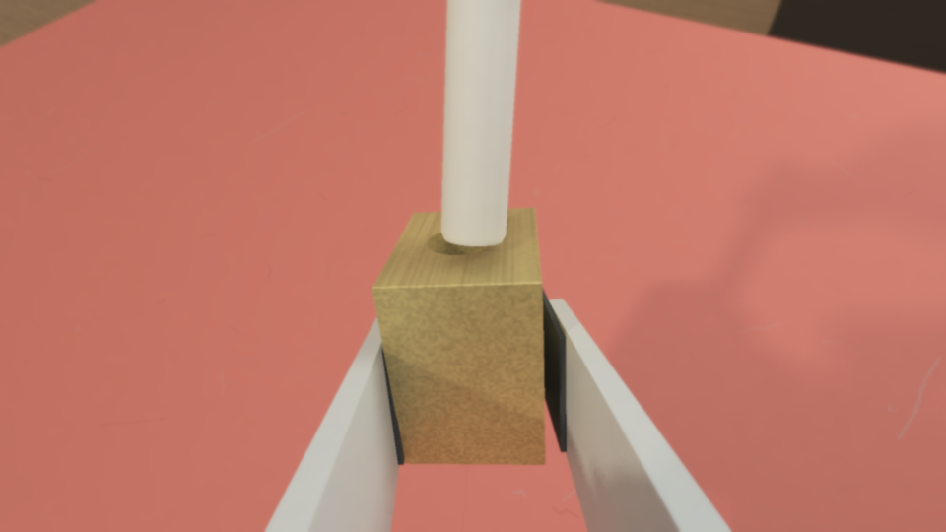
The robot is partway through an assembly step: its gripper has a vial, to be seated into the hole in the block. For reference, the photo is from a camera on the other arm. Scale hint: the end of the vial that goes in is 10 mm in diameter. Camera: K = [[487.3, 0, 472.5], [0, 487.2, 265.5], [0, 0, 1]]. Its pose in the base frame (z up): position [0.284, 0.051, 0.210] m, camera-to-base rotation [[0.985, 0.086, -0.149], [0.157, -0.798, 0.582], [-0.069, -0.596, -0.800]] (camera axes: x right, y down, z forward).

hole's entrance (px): [461, 240]
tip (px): [473, 239]
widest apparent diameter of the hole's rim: 70 px
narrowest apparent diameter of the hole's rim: 27 px
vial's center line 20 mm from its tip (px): [479, 105]
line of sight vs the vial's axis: 77°
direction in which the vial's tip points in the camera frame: [-0.04, 0.96, 0.28]
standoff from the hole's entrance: 2.0 mm
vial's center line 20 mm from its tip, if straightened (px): [462, 106]
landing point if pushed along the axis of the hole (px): [474, 251]
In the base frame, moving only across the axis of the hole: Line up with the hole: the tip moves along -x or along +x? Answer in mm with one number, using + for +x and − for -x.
-2.9
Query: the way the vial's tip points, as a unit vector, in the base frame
[0.00, -0.61, -0.79]
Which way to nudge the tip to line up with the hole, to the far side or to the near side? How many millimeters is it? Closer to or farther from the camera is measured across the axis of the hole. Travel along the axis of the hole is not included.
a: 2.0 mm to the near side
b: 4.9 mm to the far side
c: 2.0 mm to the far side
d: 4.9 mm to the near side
b
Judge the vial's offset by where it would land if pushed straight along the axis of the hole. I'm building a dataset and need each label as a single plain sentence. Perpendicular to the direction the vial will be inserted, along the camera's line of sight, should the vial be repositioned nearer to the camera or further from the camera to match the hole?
It should be repositioned further from the camera.
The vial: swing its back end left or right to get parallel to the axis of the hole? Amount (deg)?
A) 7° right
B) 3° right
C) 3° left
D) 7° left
D
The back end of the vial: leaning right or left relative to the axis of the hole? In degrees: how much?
right, 7°
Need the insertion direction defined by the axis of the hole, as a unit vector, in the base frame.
[0.09, -0.45, -0.89]
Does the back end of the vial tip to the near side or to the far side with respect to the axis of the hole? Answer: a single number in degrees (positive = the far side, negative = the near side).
9
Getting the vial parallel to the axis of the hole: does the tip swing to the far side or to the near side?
far side
